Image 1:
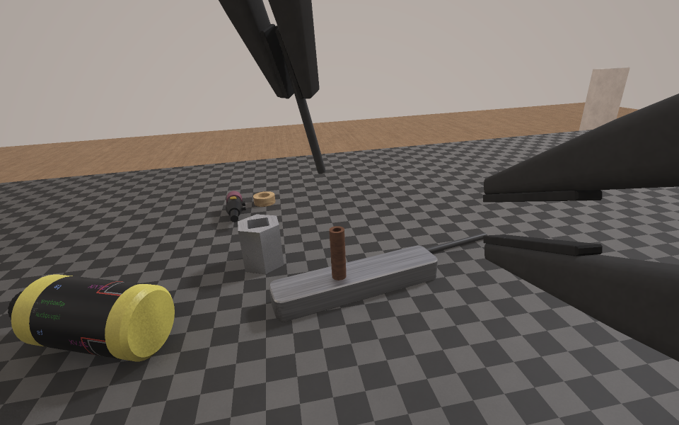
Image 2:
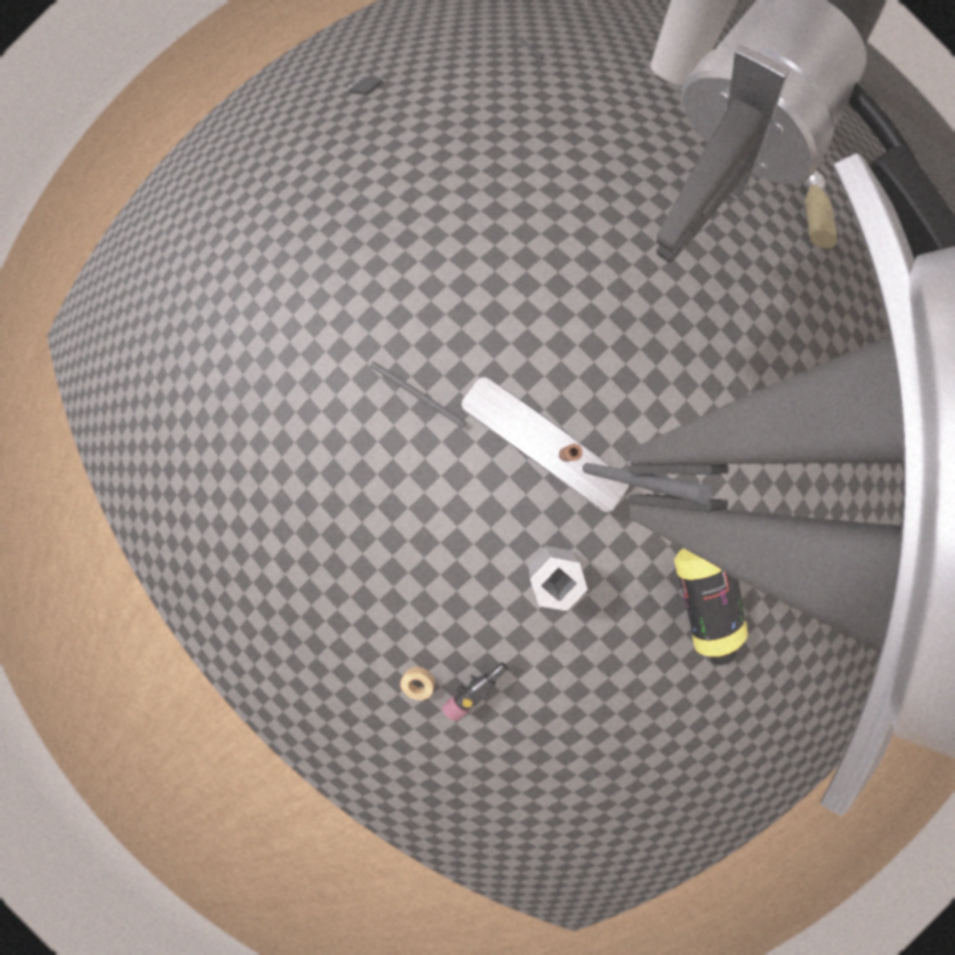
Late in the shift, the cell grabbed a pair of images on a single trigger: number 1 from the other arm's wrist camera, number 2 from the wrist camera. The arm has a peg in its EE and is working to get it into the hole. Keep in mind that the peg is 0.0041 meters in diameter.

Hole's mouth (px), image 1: [336, 229]
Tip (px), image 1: [321, 171]
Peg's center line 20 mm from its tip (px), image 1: [310, 133]
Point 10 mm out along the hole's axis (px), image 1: [335, 211]
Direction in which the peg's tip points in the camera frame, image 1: [0.23, 0.82, 0.52]
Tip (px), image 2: [587, 468]
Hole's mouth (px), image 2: [574, 452]
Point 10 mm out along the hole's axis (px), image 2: [577, 451]
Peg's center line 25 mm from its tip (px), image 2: [619, 475]
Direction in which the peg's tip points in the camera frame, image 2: [-0.13, -0.11, 0.99]
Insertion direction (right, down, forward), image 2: [0.09, -0.02, 1.00]
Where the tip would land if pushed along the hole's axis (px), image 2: [574, 468]
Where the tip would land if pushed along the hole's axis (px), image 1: [325, 226]
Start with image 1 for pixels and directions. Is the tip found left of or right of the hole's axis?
Left
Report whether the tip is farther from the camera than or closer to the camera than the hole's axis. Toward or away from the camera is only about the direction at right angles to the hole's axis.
Farther
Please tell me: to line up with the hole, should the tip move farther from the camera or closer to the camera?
Closer
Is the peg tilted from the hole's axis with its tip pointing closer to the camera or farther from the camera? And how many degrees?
8° farther
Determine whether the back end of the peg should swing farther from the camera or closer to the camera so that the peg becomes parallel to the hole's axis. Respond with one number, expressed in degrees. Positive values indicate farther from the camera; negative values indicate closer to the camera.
8
